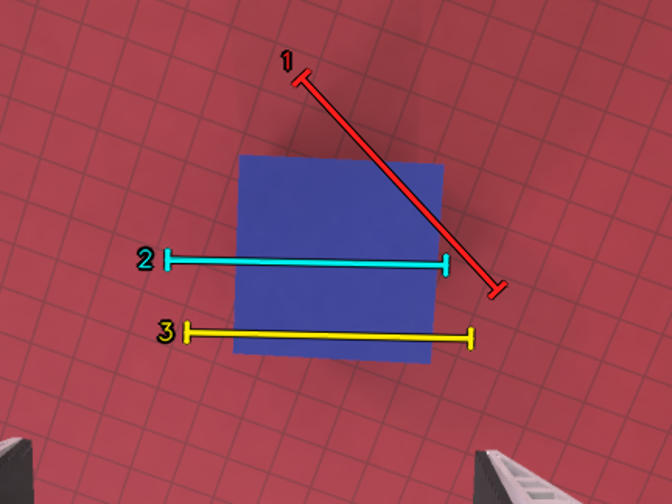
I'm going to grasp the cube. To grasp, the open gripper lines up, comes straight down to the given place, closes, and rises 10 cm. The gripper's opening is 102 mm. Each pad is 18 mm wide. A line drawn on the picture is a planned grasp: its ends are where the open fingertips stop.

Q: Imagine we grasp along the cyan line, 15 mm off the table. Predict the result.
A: It's held firmly, and lifts cleanly.
